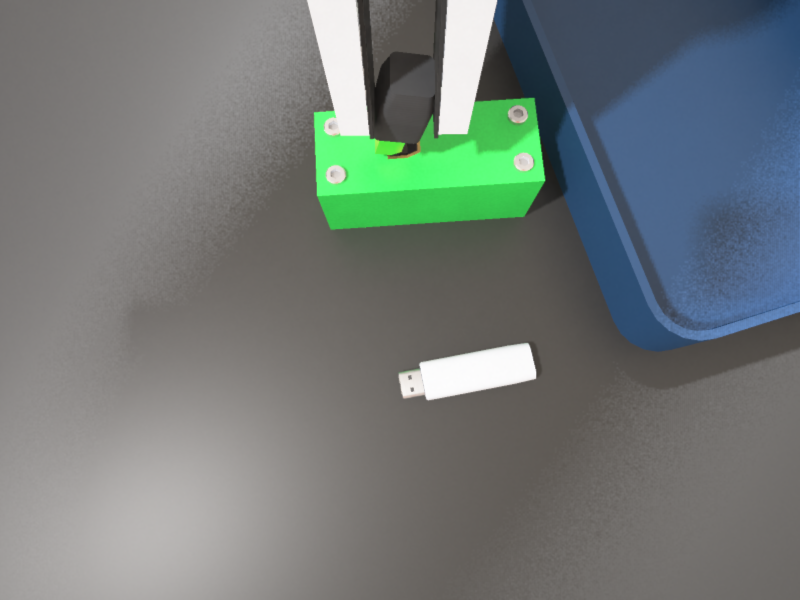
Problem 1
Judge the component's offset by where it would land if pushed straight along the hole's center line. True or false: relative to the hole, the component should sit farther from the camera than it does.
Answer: True
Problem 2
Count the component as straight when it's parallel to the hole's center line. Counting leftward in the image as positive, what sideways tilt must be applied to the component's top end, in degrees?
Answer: 11.8°
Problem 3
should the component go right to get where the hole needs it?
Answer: yes
